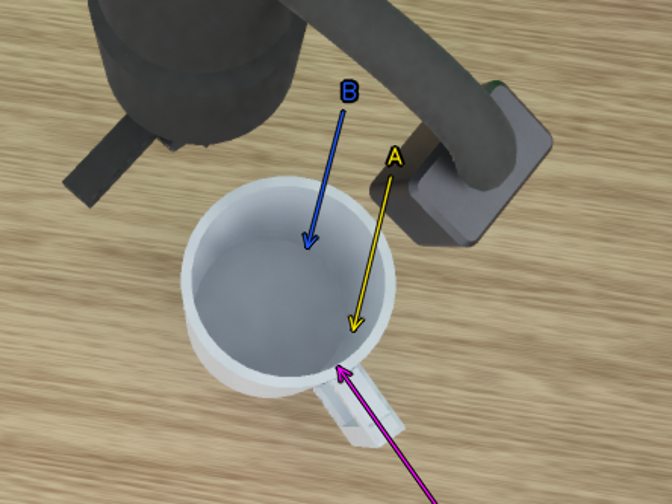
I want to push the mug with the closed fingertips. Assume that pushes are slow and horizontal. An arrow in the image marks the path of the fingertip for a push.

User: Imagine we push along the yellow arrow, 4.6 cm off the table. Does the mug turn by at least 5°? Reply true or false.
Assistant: true
